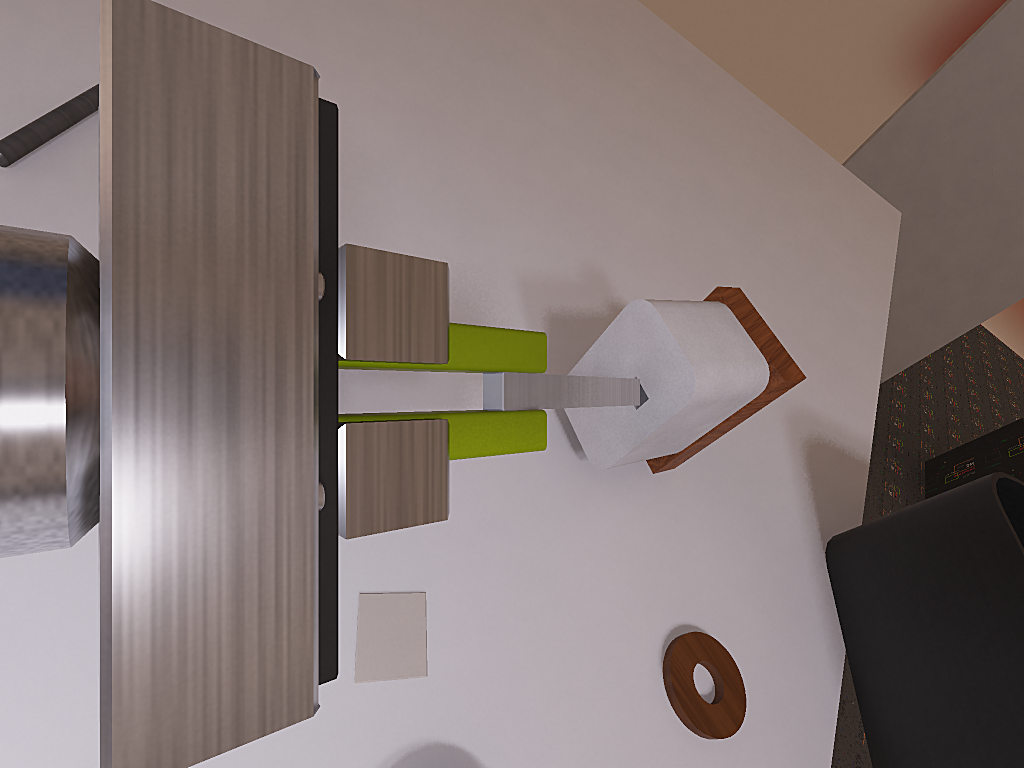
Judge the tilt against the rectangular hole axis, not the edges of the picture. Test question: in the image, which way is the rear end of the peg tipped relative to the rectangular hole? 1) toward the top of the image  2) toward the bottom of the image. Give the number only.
1
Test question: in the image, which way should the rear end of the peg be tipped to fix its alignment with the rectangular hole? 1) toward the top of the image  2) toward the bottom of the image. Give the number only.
2
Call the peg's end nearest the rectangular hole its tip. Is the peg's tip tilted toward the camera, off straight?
No.
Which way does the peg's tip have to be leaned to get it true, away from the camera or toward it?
Toward
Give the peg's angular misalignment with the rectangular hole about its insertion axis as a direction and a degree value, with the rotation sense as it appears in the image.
clockwise 34.4 deg
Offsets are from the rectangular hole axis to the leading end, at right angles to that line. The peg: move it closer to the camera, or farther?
Farther
